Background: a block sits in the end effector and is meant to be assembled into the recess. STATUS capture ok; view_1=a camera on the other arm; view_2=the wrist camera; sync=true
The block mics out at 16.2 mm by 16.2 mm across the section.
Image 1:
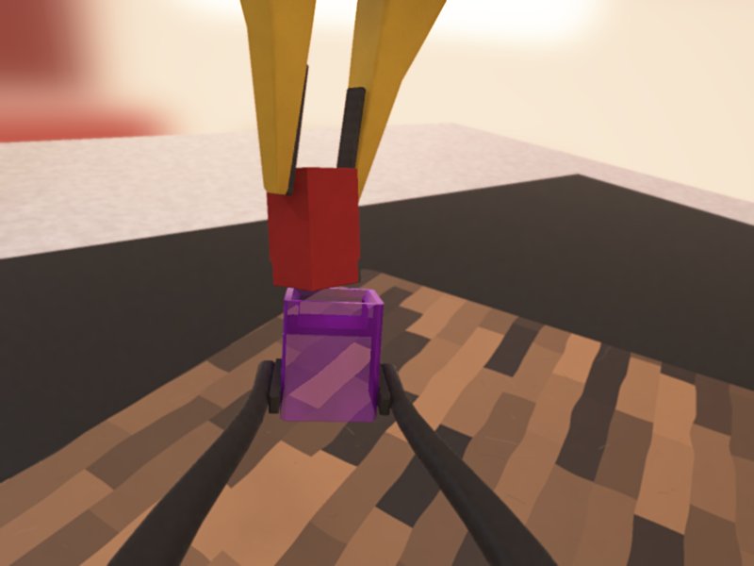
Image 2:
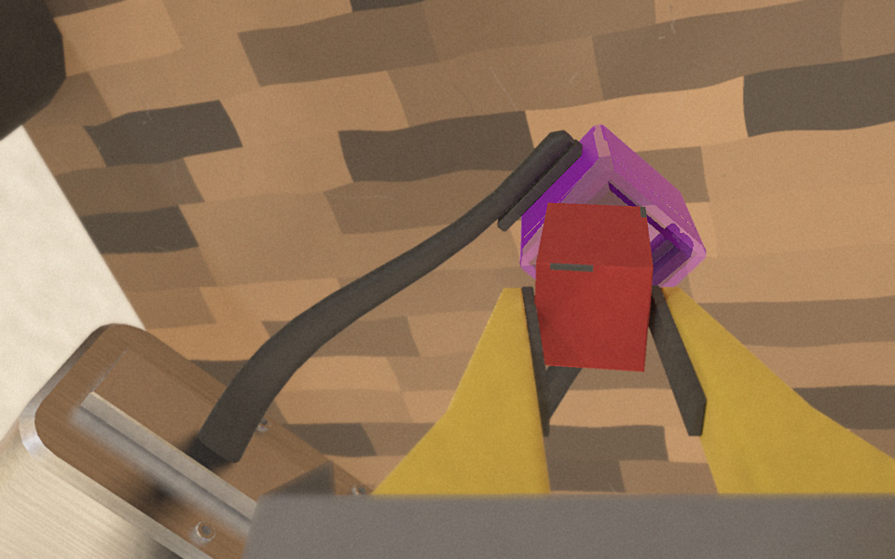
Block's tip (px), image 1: [316, 283]
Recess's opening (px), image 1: [333, 294]
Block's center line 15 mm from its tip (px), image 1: [313, 225]
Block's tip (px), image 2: [593, 249]
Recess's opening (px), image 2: [612, 258]
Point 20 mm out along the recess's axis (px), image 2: [622, 309]
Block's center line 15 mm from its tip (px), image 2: [592, 282]
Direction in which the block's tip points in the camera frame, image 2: [0.16, -0.37, 0.91]
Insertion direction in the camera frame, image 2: [0.08, -0.42, 0.90]
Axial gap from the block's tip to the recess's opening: 2.6 mm
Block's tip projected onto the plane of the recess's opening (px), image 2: [592, 243]
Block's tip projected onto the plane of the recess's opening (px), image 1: [315, 293]

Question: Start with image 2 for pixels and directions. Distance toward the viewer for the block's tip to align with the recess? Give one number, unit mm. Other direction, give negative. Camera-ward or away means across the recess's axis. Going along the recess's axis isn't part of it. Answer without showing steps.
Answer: -3.4

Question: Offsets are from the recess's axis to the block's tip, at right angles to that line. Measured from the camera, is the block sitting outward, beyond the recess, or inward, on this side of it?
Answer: Inward

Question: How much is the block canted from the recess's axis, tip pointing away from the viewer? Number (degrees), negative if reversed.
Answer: +3.5

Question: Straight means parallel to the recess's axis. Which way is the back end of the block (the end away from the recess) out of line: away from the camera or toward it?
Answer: Toward it

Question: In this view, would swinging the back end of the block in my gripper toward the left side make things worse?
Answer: Yes

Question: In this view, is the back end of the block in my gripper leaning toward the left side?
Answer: Yes

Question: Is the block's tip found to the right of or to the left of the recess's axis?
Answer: Left

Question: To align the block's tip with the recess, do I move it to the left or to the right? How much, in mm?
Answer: 2.8 mm right

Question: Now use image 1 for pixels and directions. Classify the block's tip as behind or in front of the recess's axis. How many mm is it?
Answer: 0.3 mm in front
